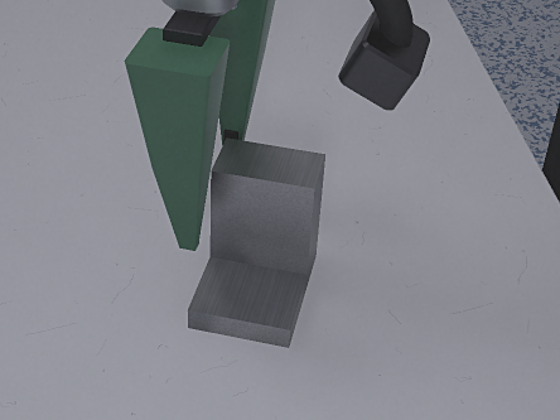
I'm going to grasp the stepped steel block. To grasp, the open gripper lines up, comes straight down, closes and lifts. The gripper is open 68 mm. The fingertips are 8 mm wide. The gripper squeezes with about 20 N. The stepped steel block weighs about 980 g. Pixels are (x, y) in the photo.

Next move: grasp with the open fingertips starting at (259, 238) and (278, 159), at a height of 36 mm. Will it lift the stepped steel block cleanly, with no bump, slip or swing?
Yes.
